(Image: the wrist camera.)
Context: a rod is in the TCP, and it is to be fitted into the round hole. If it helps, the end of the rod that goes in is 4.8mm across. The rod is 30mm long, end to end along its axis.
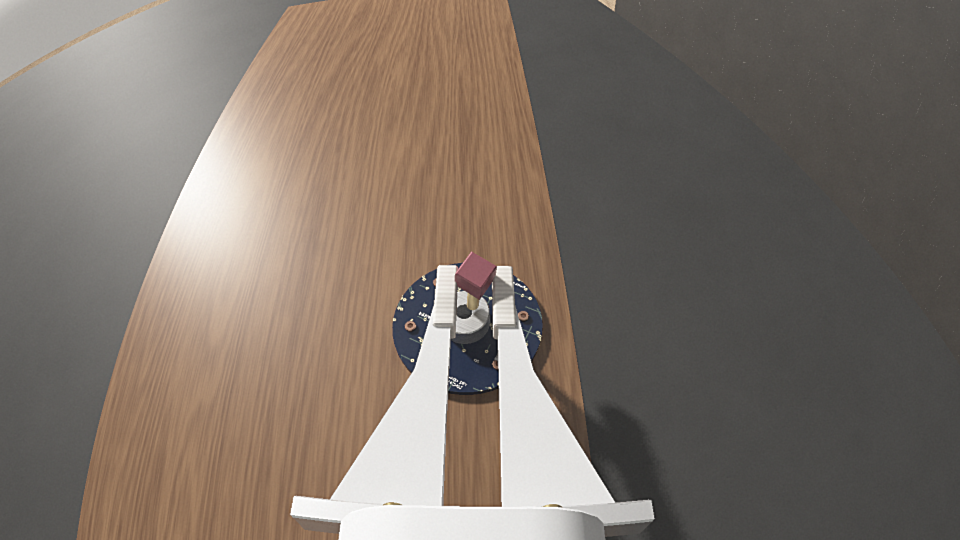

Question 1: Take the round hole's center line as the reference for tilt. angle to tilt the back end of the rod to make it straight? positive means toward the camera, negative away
-10°
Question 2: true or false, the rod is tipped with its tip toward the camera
false
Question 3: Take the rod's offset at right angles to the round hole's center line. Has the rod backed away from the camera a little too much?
Yes
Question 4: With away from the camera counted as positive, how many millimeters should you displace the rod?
-2 mm
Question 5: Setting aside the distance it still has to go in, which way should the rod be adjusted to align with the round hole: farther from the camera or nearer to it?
Nearer
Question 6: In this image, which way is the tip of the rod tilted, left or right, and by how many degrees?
Left, 3 degrees
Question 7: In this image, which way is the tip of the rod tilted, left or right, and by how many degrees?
Left, 3 degrees
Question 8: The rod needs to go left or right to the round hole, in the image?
Left
